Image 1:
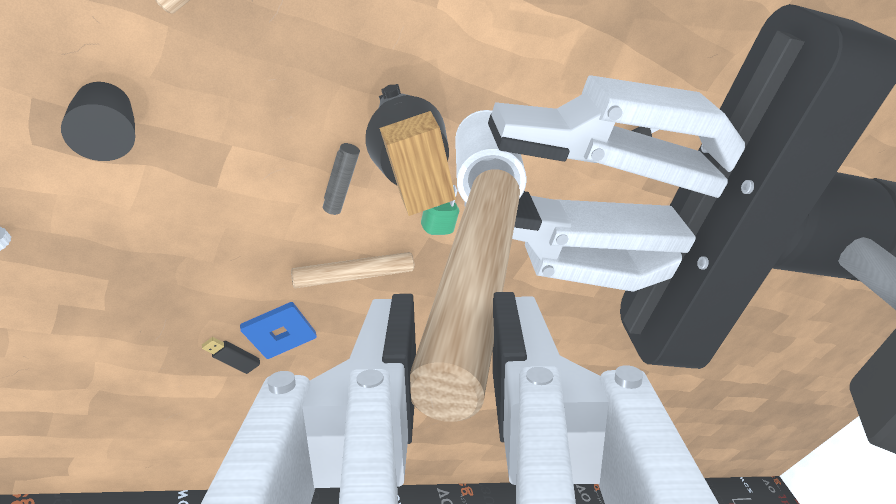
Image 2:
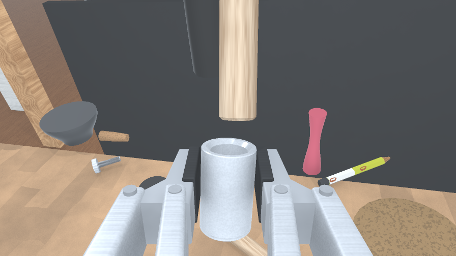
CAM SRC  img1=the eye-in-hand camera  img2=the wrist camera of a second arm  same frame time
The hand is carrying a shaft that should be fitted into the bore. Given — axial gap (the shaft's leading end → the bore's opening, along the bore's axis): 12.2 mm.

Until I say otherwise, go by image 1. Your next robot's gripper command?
Swing the shaft's tail end 10° right and 2° away from the camera, pivoting on its tip. Shift the shaft 0.0010 m left and 0.0028 m away from the camera. Then slide it straight in.
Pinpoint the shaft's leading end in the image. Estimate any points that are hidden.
(496, 190)
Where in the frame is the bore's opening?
(491, 181)
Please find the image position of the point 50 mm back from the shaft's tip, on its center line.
(474, 274)
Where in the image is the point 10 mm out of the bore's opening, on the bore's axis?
(493, 195)
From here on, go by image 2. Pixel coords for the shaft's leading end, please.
(237, 119)
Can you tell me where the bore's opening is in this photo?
(229, 146)
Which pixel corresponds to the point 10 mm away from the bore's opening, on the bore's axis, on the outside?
(230, 124)
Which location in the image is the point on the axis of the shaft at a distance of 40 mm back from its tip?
(238, 19)
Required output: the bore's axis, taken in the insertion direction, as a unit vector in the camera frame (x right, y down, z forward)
[-0.04, 0.95, 0.30]
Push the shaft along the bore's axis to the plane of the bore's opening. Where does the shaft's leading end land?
(236, 146)
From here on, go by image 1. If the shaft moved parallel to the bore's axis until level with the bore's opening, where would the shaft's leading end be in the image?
(493, 174)
